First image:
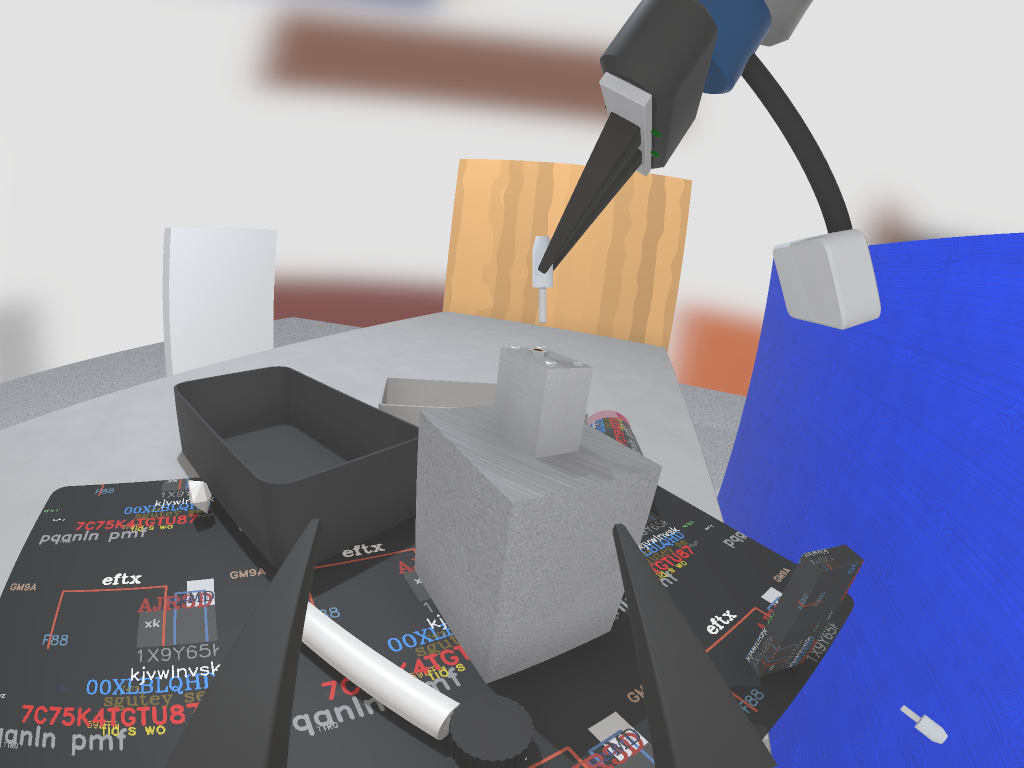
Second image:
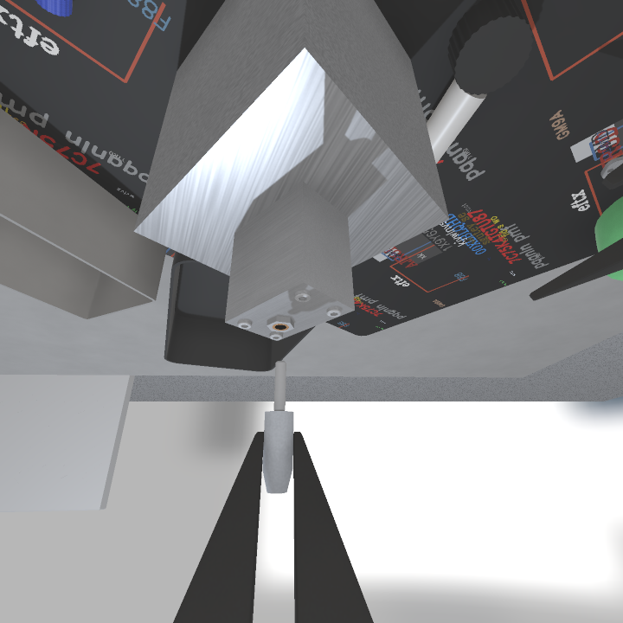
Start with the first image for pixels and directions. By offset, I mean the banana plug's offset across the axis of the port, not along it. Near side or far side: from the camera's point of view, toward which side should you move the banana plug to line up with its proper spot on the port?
Far side

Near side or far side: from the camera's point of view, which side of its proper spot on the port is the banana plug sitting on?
Near side

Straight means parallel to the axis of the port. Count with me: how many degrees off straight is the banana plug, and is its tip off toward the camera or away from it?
2 degrees, toward the camera.

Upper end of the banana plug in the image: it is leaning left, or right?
left

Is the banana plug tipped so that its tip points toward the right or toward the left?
Its tip points toward the right.

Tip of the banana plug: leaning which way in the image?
Right
